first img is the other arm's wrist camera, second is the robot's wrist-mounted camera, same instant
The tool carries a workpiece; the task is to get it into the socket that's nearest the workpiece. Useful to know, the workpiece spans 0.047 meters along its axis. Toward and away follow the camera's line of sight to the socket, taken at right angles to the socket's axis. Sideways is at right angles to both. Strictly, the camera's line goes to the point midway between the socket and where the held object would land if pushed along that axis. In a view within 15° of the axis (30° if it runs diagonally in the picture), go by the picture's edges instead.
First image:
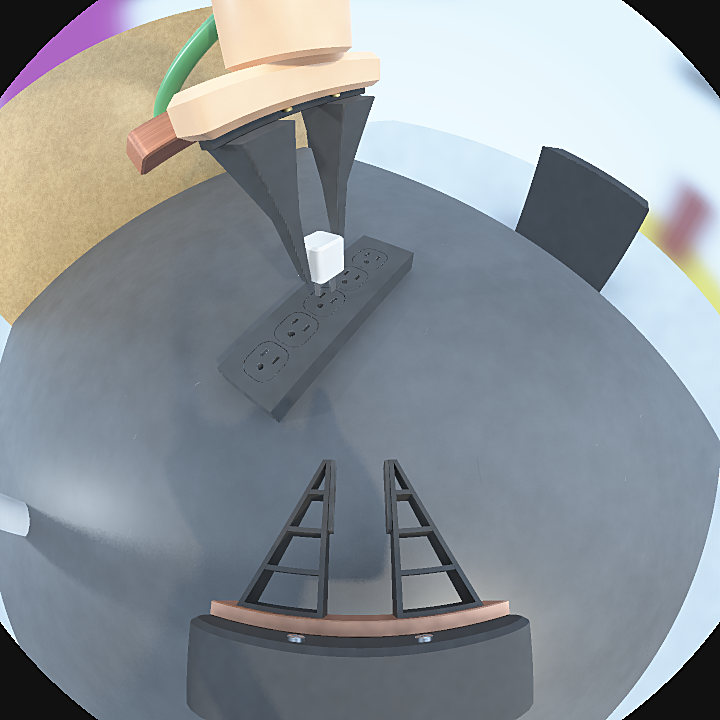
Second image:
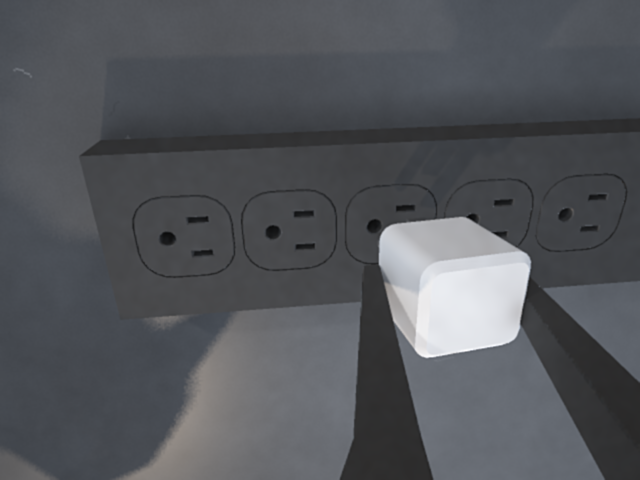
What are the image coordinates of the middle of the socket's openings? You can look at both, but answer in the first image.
(324,301)

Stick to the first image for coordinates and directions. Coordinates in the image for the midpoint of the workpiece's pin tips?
(323,291)

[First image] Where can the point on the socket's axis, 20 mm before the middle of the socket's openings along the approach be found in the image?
(321,283)

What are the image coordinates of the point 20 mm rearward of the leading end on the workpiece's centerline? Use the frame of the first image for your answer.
(321,270)

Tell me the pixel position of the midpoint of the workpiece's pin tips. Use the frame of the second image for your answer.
(399,239)

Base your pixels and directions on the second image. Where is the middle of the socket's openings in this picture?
(390,225)

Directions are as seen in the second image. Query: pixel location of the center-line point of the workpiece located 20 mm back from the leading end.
(426,263)

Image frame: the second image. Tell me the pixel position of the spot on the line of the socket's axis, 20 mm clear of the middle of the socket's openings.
(406,251)

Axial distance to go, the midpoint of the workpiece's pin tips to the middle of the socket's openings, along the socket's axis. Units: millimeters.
11.1 mm

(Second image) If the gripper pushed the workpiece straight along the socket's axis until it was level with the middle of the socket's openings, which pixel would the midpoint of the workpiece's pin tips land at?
(391,225)

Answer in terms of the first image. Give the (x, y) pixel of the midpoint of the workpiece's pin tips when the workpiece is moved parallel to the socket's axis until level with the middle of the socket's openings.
(324,300)

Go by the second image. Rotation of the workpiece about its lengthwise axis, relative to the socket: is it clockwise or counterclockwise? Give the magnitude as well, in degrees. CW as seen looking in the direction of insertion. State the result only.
Clockwise, 1°

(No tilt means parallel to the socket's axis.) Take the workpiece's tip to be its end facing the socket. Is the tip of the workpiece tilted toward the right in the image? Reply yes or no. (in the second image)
no

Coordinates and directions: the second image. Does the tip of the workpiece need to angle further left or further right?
Further right

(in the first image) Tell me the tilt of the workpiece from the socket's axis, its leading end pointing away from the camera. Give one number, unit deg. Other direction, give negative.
-8

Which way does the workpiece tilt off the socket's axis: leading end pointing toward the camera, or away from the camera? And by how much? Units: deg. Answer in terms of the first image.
Toward, 8°
